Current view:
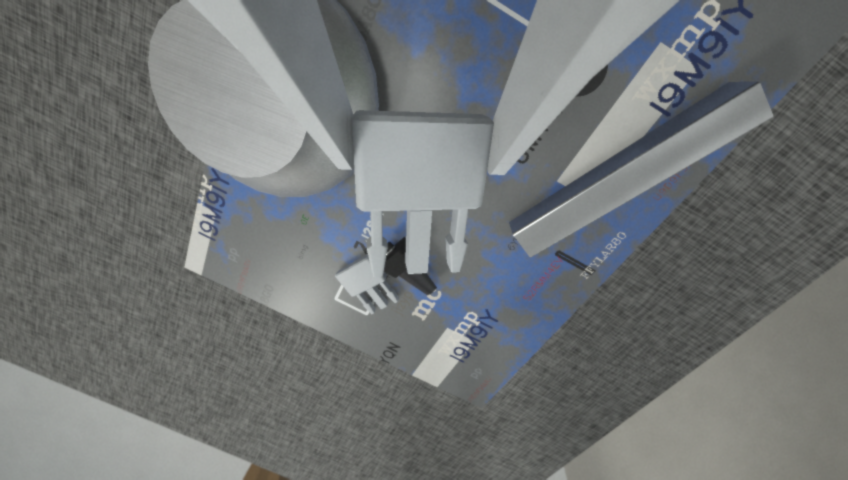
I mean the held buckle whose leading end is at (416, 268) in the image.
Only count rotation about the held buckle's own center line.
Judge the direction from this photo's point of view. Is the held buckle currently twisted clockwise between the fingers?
No
